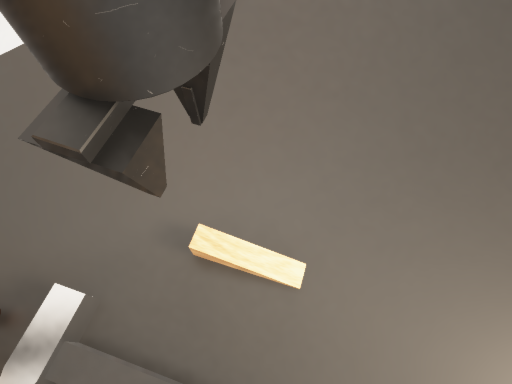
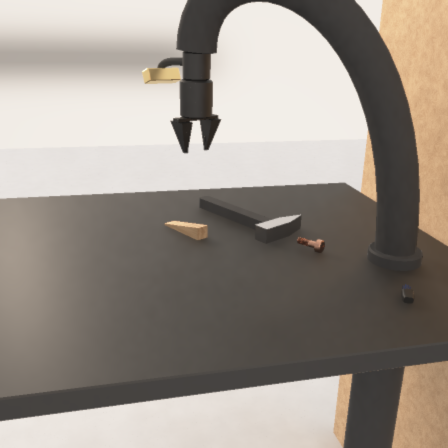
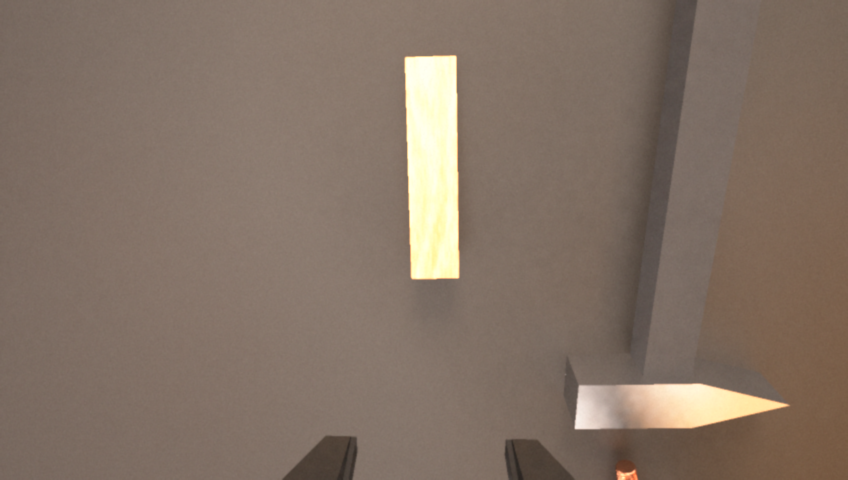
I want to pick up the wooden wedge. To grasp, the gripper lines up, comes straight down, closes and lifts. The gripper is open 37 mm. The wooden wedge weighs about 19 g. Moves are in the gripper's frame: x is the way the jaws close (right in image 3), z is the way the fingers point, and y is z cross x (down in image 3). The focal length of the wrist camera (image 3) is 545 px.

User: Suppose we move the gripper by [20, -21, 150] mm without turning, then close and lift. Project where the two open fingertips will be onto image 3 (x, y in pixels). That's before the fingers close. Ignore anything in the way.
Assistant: [437, 189] and [513, 190]

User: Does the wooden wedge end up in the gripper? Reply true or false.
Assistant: false
